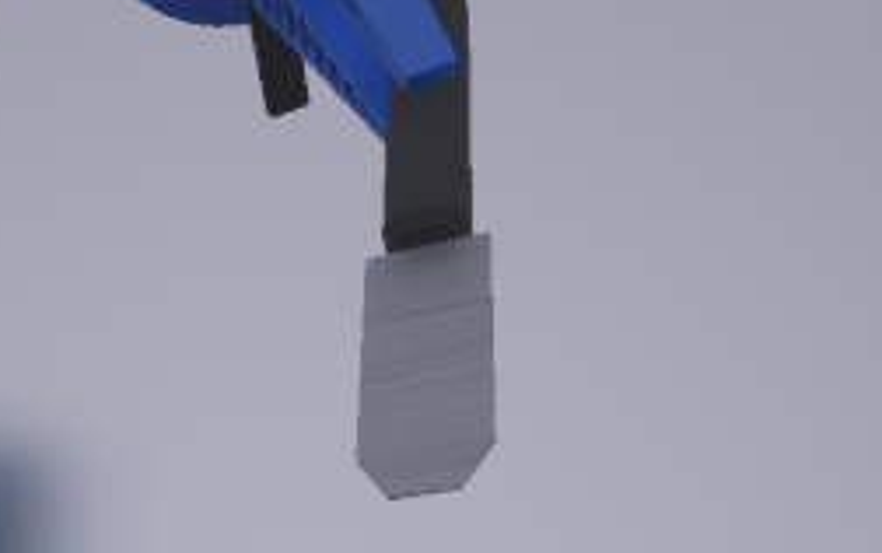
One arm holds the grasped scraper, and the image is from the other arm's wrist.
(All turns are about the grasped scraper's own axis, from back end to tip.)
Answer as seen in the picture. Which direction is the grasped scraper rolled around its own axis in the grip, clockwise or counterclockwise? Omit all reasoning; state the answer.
Counterclockwise
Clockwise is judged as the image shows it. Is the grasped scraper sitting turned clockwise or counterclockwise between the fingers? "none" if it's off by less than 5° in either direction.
Counterclockwise
